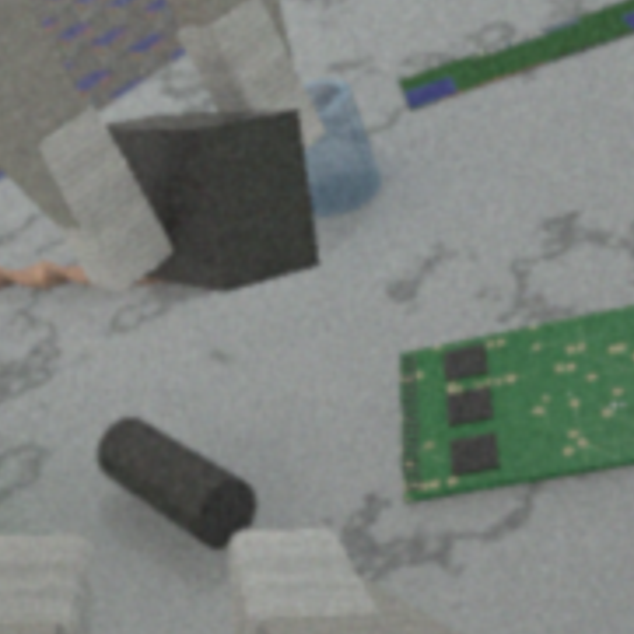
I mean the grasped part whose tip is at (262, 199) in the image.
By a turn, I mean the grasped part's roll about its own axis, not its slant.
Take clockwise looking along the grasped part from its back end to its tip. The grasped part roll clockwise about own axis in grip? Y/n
no
